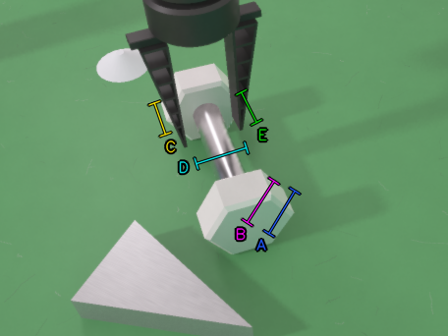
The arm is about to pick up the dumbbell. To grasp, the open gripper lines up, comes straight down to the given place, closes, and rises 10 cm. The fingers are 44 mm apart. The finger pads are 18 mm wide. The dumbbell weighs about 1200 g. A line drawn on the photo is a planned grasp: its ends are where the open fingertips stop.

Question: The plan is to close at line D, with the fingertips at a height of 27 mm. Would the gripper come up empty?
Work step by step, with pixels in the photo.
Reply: Open fingertips: (196, 163) and (246, 147)
Way in: clear.
The fingers overlap it by 15 mm from their tips.
Width at the pads: 24 mm
Once gripped, the pads press on it head-on.
Weight: about 1200 g
Center of mass: (221, 153), 0 mm horizontally from the middle of where it's gripped
The pads can hold that.
Answer: No
